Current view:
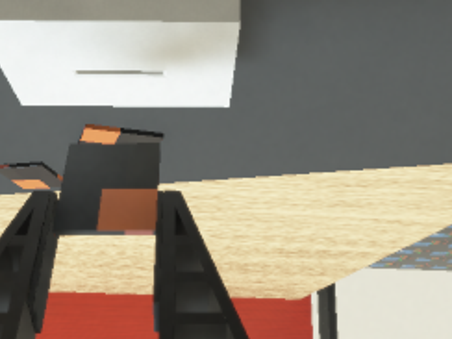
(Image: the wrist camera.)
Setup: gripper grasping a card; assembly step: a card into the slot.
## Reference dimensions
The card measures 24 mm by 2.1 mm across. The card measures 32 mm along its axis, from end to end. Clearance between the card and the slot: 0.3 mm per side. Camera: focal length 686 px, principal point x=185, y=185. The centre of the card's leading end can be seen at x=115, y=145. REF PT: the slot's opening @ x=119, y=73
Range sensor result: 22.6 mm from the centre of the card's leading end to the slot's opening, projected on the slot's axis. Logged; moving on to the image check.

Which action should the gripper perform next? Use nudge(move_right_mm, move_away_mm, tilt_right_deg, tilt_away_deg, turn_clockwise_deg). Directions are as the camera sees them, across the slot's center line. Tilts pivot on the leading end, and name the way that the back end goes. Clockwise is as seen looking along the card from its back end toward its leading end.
nudge(0.4, 2.9, 3, 30, 0)
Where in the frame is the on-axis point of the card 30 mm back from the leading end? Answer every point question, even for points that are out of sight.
x=105, y=226
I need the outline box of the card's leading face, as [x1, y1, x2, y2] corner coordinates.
[69, 142, 160, 148]
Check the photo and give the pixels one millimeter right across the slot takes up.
3.6
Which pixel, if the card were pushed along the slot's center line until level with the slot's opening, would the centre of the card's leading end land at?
x=118, y=69
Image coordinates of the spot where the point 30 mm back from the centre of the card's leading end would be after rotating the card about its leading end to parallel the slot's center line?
x=110, y=256
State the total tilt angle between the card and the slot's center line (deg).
30 degrees
